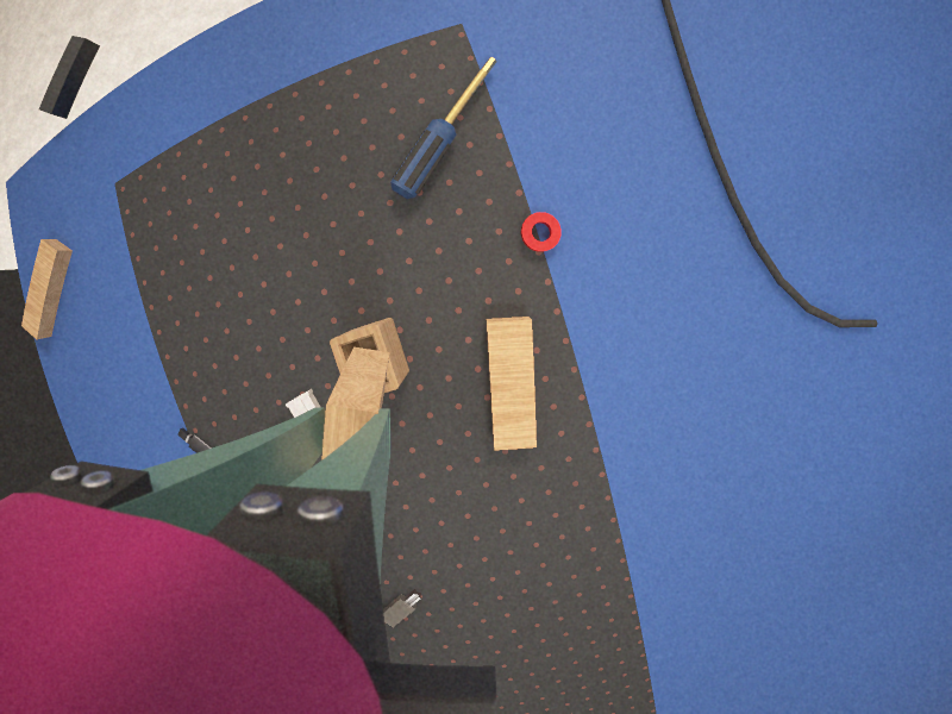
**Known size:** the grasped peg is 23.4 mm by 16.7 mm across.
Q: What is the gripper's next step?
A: Tilt the grasped peg's rear end 7° left and 6° up in the image, pivoting on its tip. Turn it 28° counterclockwise, as seen from its rear end. Shift the grasped peg 5.2 mm left and 2.1 mm up in the image. Then slide it straight in.
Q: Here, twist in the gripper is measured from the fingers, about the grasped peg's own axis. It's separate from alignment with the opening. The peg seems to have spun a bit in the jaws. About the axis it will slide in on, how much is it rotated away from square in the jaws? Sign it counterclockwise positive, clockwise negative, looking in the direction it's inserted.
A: -11°
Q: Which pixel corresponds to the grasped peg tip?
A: (368, 373)
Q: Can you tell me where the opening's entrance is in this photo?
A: (363, 364)
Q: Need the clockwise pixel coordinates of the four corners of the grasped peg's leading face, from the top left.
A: (353, 346), (389, 352), (382, 399), (348, 394)
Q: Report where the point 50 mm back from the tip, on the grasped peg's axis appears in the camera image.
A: (355, 416)
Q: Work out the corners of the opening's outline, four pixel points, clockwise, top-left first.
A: (340, 346), (372, 336), (387, 382), (355, 391)
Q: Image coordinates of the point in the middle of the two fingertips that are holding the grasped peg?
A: (354, 425)
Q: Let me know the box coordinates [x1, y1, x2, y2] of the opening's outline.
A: [340, 336, 387, 391]
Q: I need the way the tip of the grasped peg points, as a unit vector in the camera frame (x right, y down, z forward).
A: [-0.12, -0.28, 0.95]
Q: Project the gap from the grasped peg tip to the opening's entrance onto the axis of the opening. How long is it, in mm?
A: 13.0 mm
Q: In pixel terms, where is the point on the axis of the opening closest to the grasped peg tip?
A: (357, 369)
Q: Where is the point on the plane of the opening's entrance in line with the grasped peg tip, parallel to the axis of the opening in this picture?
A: (374, 368)
